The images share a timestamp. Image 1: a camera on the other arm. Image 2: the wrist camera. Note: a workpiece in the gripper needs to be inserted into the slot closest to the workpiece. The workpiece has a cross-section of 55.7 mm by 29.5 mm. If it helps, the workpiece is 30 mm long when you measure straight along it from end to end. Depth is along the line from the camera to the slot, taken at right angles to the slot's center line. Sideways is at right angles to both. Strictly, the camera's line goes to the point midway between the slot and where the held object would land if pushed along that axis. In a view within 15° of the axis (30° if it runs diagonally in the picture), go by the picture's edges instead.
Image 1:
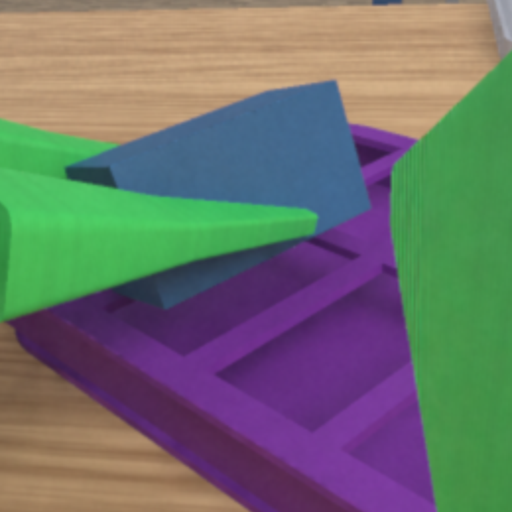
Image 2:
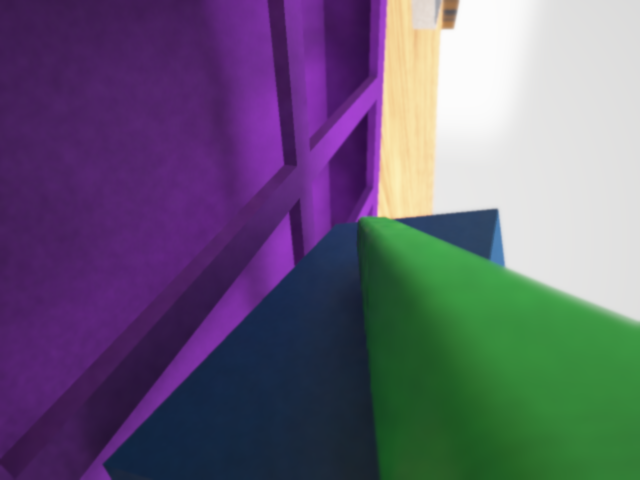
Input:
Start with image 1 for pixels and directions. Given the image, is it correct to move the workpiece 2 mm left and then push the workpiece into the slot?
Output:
No. Swing the workpiece's back end 12° right and 12° closer to the camera, pivoting on its leading end. Roll it 9° counterclockwise, as seen from its back end. Then make that move, and slide it straight in.
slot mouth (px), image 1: (236, 280)
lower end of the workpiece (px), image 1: (242, 250)
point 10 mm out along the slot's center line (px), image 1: (232, 243)
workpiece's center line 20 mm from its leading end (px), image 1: (214, 167)
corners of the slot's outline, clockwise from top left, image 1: (100, 308), (276, 222), (362, 255), (183, 357)
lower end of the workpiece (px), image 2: (290, 379)
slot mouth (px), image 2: (239, 366)
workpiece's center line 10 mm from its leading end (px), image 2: (348, 385)
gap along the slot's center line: 8 mm
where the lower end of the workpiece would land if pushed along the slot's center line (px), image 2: (245, 366)
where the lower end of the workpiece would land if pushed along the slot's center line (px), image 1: (245, 280)
